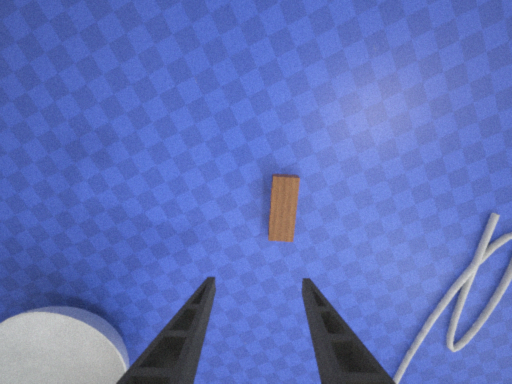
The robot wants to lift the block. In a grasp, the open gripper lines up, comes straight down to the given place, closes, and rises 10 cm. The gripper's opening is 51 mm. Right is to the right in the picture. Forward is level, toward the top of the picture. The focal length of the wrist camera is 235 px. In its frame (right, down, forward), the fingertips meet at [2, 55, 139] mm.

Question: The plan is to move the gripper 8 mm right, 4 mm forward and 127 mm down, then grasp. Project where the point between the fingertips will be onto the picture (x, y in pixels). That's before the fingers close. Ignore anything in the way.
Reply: [266, 208]

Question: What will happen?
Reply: A finger hits the block on the way in.

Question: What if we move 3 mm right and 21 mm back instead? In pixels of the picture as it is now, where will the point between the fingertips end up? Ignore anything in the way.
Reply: [263, 315]

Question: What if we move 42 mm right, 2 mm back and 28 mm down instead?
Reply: [318, 261]

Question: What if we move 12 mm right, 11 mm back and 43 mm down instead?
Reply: [274, 261]

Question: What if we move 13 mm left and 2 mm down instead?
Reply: [236, 282]

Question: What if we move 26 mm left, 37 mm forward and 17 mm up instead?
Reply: [203, 240]

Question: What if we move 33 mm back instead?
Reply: [257, 329]

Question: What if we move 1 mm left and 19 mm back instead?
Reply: [257, 311]

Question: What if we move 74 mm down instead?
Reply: [259, 231]
